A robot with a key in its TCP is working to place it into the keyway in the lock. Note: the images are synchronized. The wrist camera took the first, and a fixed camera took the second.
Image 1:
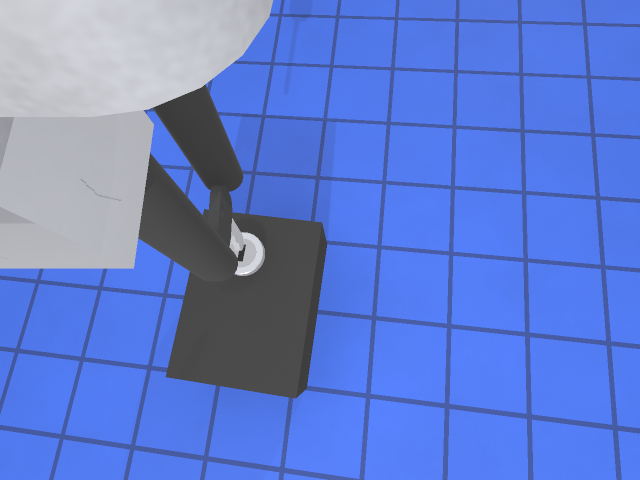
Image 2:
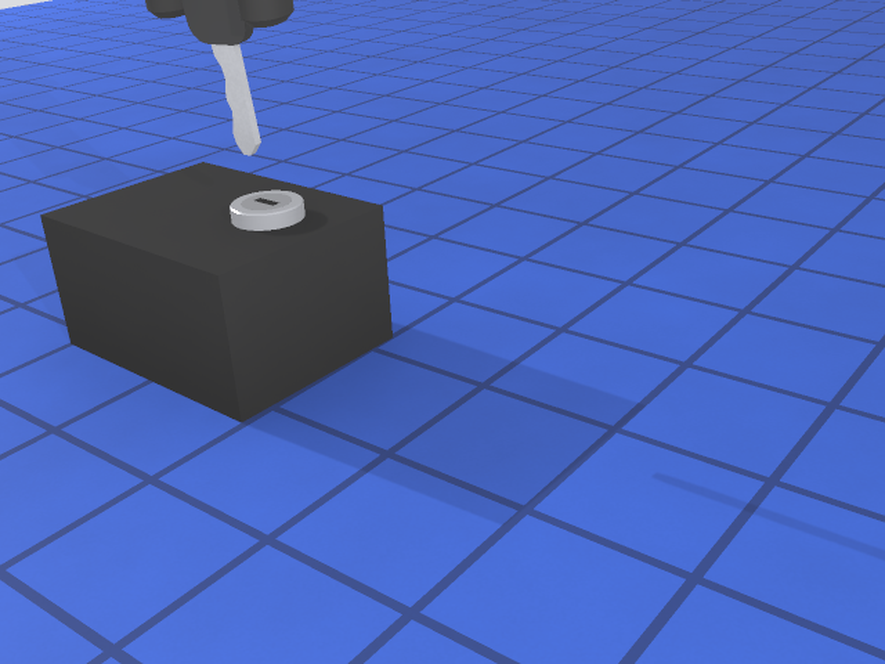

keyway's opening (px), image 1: (241, 252)
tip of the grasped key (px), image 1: (240, 245)
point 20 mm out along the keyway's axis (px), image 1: (227, 241)
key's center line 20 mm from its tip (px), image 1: (231, 232)
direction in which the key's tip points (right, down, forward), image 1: [-0.03, 0.25, 0.97]
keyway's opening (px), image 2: (266, 201)
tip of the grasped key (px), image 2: (250, 153)
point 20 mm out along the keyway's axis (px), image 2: (256, 127)
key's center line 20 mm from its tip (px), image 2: (232, 76)
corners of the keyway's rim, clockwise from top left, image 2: (252, 200), (260, 197), (280, 203), (272, 205)
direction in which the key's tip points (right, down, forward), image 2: [0.12, 0.84, 0.53]
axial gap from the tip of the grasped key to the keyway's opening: 14 mm
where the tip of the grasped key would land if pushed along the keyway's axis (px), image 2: (257, 205)
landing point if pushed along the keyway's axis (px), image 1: (249, 253)
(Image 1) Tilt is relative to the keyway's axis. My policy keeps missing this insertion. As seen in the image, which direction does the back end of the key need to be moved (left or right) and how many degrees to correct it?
Left, 6 degrees
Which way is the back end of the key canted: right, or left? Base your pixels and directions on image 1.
It's canted right.
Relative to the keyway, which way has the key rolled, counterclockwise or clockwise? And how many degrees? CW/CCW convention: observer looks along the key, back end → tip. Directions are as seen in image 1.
8° counterclockwise
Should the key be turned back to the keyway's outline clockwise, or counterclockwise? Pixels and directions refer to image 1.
clockwise
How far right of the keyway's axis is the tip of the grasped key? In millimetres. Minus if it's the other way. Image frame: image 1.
4
